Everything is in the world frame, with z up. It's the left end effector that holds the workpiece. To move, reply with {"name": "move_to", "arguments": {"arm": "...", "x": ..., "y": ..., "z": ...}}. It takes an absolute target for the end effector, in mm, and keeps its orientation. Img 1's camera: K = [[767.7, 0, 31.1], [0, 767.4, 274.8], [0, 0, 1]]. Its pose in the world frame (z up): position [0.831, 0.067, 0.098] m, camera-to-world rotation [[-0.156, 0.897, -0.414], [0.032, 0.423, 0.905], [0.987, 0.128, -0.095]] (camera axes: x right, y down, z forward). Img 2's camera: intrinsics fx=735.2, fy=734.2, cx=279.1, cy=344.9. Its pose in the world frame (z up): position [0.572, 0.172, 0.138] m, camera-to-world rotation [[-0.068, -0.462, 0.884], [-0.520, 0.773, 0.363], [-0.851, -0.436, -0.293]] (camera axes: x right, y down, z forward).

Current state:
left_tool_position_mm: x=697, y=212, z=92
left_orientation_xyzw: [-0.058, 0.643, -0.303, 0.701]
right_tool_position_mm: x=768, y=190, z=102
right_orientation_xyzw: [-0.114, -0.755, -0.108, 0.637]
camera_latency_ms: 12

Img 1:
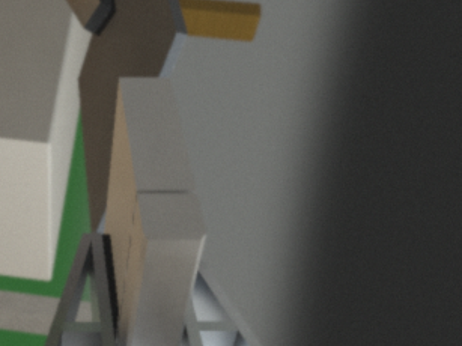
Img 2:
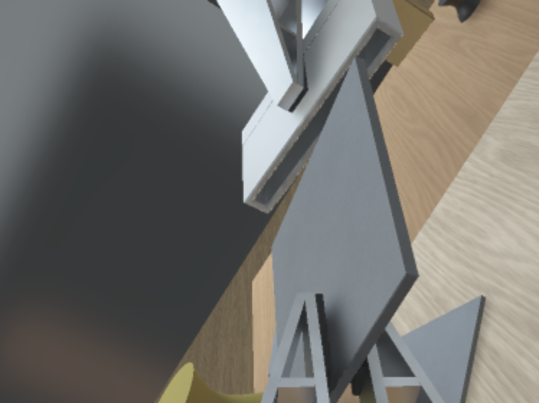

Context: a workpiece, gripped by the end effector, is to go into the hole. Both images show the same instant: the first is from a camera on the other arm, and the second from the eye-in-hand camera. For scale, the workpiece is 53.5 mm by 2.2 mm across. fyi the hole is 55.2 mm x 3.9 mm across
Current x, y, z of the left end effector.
x=697, y=212, z=92
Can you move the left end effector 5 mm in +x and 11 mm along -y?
{"name": "move_to", "arguments": {"arm": "left", "x": 702, "y": 201, "z": 92}}
